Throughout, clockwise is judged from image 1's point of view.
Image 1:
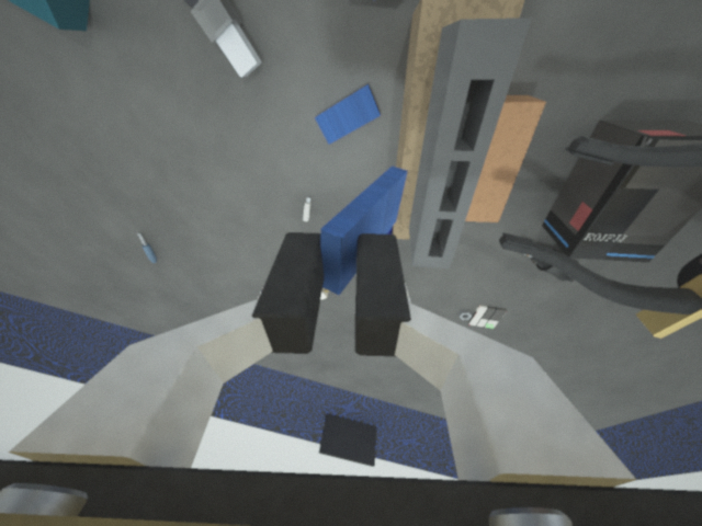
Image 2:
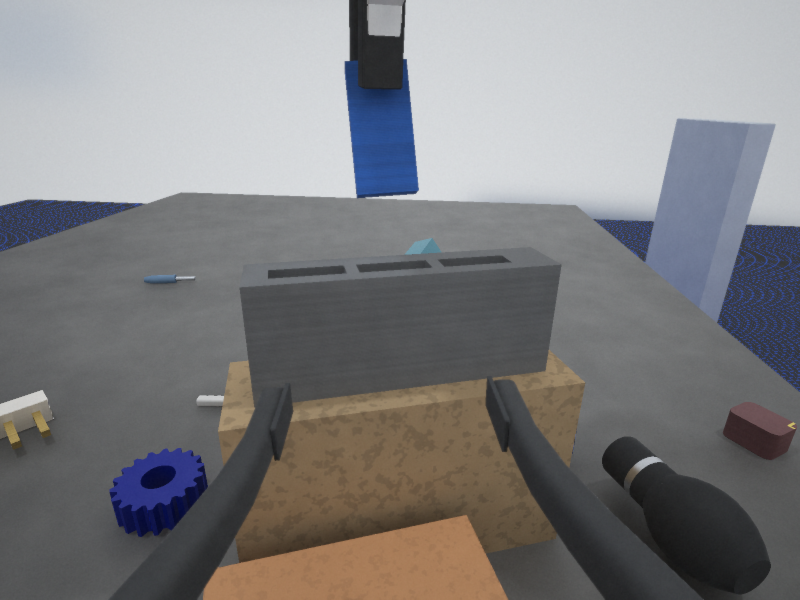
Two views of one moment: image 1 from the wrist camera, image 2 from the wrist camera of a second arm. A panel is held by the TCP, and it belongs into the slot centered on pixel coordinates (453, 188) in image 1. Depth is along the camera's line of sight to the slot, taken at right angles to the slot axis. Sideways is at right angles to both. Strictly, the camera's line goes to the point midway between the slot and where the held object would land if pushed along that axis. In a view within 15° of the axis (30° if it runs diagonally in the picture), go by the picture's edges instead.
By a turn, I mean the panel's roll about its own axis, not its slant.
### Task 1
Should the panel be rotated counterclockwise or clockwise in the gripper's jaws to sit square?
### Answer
counterclockwise
